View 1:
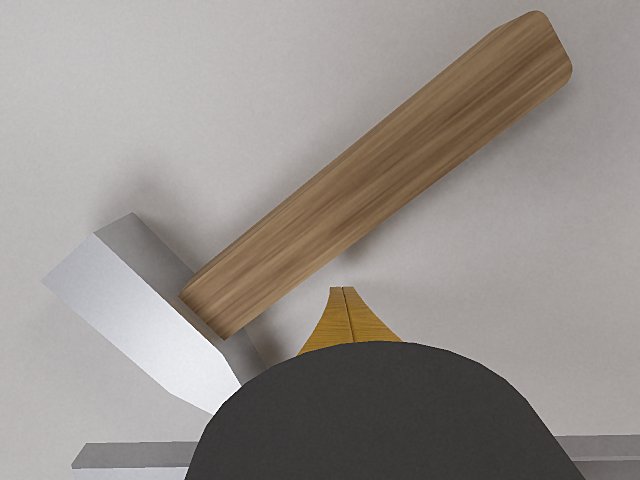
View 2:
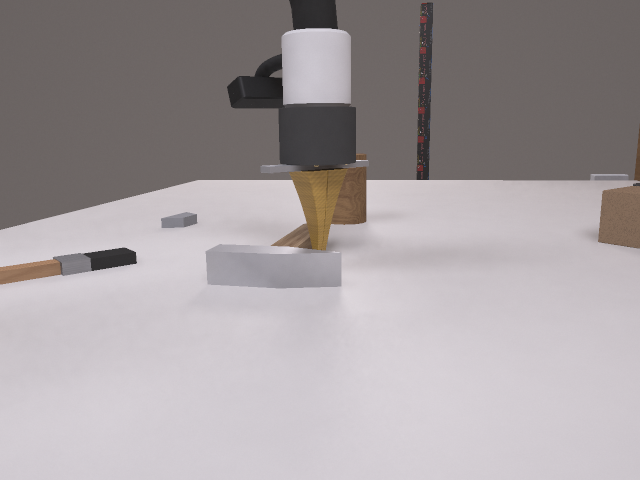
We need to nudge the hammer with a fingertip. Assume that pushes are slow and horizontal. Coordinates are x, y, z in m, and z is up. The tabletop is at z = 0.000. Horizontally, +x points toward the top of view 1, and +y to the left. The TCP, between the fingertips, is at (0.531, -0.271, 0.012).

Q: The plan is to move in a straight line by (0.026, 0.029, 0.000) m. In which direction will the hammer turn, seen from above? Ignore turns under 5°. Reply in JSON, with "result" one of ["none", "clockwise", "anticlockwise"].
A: {"result": "anticlockwise"}

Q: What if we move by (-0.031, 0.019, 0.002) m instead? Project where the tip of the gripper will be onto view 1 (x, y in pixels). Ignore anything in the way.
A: (297, 356)

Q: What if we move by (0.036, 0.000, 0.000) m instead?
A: (343, 211)

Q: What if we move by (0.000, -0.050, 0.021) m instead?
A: (477, 317)
